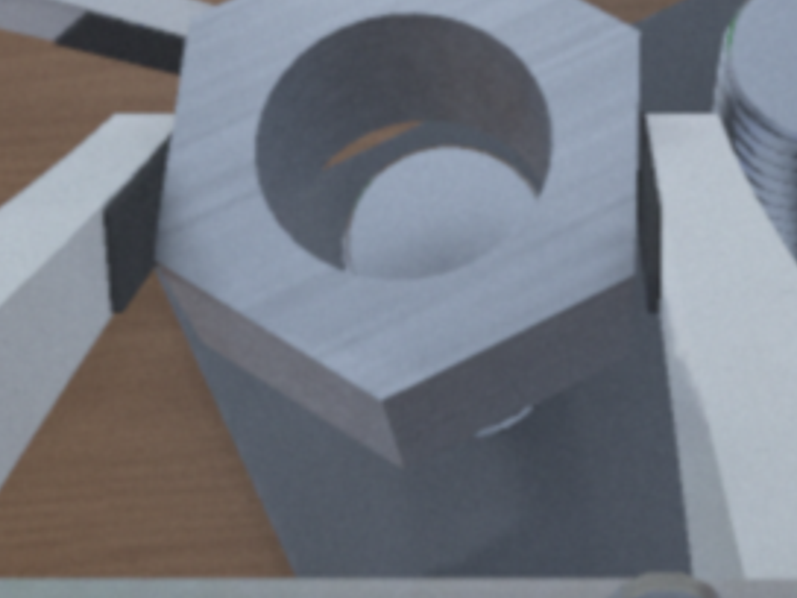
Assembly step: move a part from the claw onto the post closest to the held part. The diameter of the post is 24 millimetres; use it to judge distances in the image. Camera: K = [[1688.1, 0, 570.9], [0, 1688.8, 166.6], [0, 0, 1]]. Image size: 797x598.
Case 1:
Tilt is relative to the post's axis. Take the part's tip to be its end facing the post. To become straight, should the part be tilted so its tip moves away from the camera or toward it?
It should be tilted so its tip moves away from the camera.
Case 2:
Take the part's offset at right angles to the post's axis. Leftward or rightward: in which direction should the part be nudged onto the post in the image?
Rightward
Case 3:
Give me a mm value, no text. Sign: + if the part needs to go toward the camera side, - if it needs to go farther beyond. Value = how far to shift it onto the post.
-11
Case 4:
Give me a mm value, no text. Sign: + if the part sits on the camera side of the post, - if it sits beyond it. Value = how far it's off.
11
